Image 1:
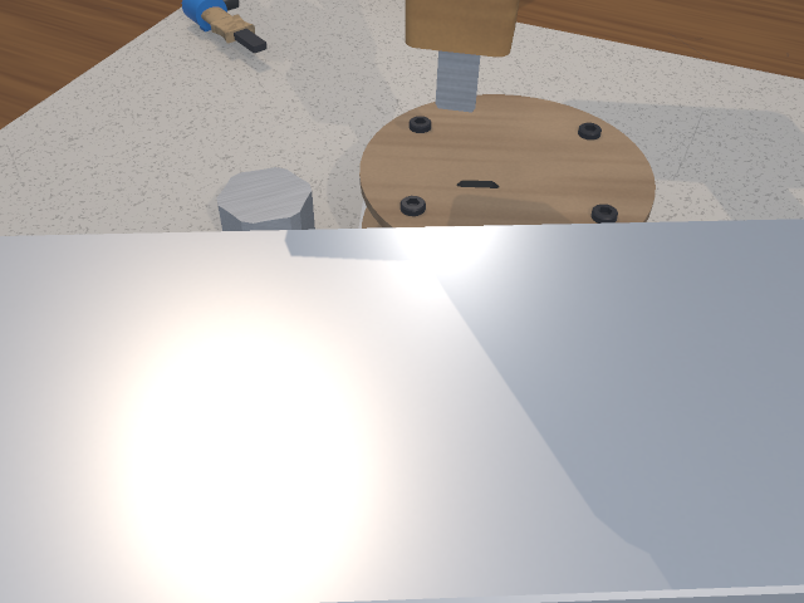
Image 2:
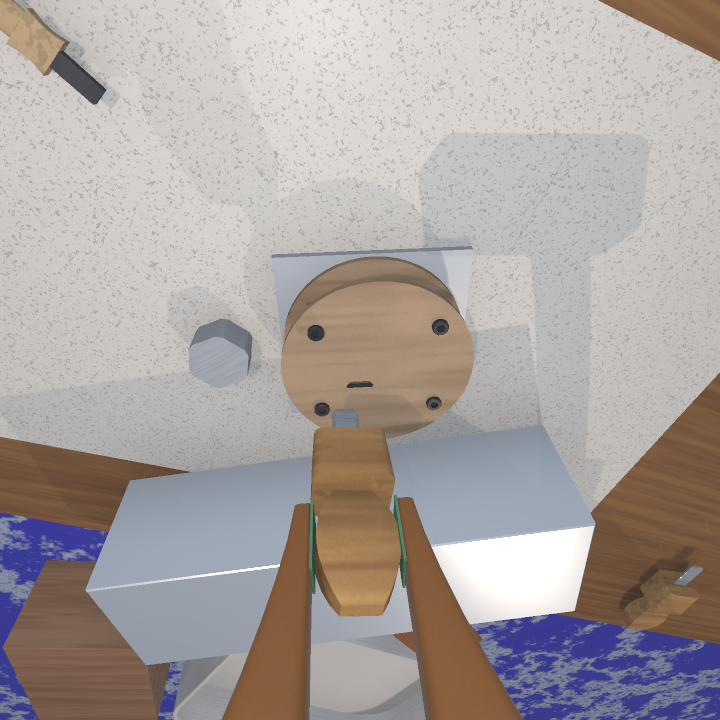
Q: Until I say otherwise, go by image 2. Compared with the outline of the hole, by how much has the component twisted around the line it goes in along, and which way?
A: Clockwise, 7°.
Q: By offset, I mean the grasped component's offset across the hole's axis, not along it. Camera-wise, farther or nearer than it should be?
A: Nearer
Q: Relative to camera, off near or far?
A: Near
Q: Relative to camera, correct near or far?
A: Far
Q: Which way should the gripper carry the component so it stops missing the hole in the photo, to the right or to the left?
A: It should carry it to the right.
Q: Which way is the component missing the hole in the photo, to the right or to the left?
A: It's missing it to the left.
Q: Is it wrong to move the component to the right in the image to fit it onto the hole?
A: No
